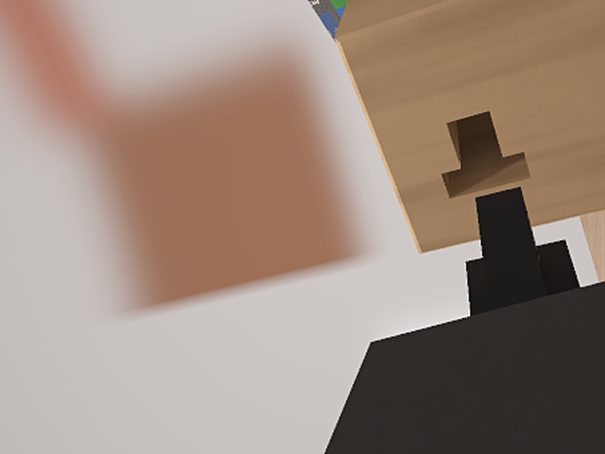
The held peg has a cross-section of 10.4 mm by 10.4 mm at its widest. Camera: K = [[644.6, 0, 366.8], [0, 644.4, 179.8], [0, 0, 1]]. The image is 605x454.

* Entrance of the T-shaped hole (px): (479, 153)
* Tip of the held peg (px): (509, 233)
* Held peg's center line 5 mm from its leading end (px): (515, 264)
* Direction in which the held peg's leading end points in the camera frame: [0.08, -0.51, 0.85]
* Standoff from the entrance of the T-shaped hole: 25.1 mm
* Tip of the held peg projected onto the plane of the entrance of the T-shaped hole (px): (488, 125)
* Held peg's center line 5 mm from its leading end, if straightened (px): (515, 264)
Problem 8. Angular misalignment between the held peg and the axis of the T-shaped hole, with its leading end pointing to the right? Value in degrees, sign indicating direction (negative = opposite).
0
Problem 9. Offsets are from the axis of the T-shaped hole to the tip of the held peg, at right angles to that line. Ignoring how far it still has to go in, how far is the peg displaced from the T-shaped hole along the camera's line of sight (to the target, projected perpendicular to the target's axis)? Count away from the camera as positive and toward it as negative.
-4.1 mm
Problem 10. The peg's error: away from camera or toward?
Toward the camera.
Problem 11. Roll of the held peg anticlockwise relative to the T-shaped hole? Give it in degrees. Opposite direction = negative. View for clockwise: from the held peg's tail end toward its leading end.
-1
